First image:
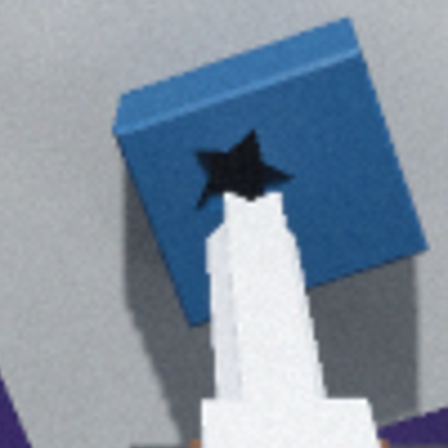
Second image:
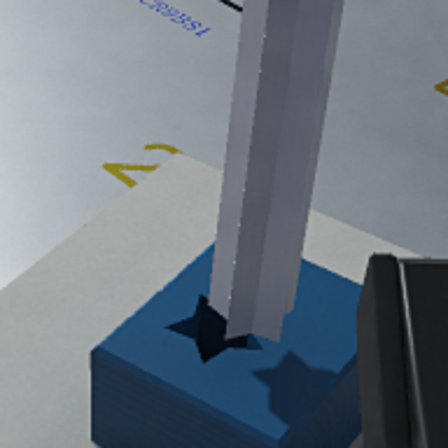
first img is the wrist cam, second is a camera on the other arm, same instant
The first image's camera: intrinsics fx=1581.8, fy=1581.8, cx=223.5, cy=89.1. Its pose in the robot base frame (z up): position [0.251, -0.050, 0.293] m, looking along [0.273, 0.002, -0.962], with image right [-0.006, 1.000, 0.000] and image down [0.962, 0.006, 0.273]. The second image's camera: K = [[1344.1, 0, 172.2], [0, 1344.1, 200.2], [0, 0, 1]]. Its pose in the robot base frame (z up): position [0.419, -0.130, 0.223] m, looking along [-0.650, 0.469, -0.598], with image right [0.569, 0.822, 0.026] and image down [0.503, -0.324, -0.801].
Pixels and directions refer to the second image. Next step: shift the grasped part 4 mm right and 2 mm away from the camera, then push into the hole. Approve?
No. That move goes the wrong way. Swing the grasped part's rear end 3° left, pivoting on its tip. Roll it 19° counterclockwise, as seen from its rear end. Shift the grasped part 4 mm left and 2 mm away from the camera. Then slide it straight in.

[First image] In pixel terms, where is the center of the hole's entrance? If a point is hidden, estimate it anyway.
[238, 179]

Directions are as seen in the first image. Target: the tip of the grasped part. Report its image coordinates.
[251, 225]

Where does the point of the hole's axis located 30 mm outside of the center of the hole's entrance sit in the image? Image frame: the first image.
[240, 271]

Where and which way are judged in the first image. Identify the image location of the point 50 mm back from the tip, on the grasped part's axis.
[277, 430]

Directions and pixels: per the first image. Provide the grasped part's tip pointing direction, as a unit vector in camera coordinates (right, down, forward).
[-0.03, -0.30, 0.95]

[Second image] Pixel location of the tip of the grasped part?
[250, 317]

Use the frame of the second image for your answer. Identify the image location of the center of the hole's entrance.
[218, 328]

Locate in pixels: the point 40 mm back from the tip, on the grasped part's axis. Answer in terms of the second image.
[289, 44]

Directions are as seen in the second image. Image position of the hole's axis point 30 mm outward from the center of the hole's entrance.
[230, 137]

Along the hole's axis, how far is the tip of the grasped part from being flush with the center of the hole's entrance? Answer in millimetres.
4 mm

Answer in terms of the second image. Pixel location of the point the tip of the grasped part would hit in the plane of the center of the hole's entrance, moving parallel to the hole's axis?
[248, 343]

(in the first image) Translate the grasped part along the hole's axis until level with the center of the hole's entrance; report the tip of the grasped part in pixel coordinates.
[250, 213]

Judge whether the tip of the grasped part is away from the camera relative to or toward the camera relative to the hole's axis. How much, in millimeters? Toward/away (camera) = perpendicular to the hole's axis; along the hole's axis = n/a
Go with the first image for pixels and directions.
Away, 5 mm

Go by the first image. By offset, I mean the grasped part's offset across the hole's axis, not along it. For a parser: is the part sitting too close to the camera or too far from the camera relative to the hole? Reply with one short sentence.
It is too far from the camera.

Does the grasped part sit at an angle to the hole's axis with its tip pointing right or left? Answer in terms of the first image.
Left

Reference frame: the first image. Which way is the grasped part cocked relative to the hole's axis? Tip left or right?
Left
